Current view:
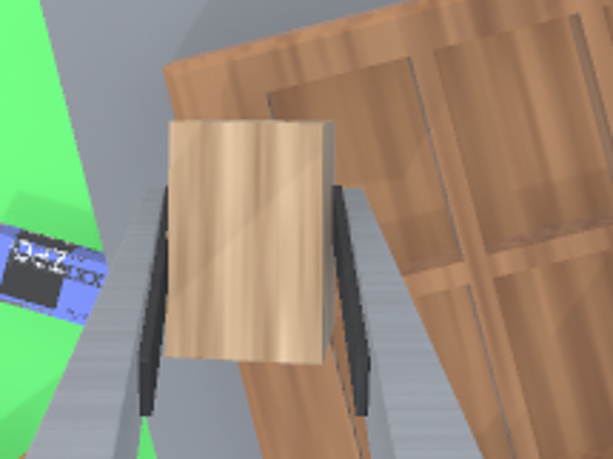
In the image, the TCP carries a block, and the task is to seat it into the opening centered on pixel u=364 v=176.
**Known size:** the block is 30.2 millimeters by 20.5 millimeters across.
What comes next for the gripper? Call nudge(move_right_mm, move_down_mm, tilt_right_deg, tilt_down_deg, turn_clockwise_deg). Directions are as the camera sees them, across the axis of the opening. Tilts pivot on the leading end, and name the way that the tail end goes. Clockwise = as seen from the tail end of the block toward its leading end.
nudge(15.2, -5.5, 6, 7, -15)
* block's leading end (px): (268, 219)
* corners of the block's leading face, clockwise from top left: (204, 119), (334, 121), (334, 324), (200, 318)
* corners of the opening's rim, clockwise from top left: (265, 92), (410, 55), (464, 261), (318, 297)
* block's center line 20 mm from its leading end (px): (249, 235)
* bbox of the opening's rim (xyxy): [265, 55, 464, 297]
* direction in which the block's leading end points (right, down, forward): [0.14, 0.13, 0.98]

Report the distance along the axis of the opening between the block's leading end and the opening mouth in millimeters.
Can't tell exactly when looking along the axis: roughly 0 to 12 mm. A look from the side would settle it.
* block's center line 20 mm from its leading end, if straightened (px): (264, 255)
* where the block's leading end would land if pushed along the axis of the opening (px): (269, 210)
